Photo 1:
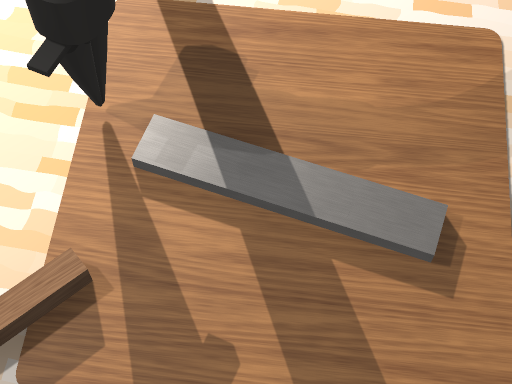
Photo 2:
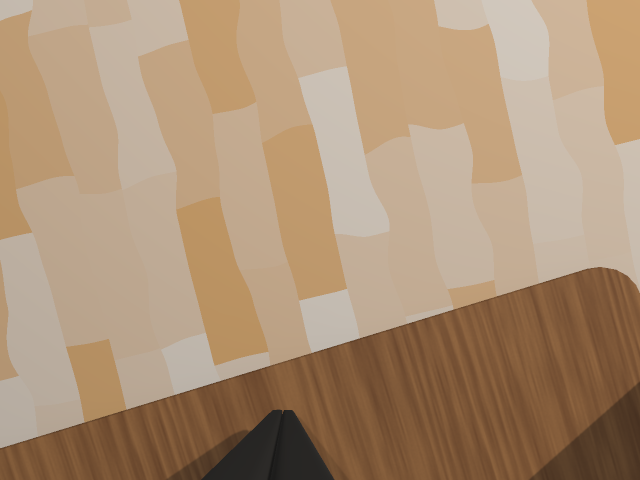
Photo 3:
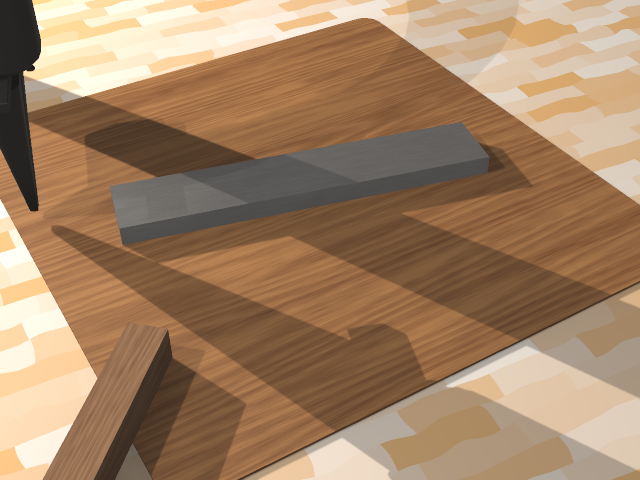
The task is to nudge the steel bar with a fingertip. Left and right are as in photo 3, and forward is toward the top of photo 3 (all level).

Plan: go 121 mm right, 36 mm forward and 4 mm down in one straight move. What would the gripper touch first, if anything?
The steel bar
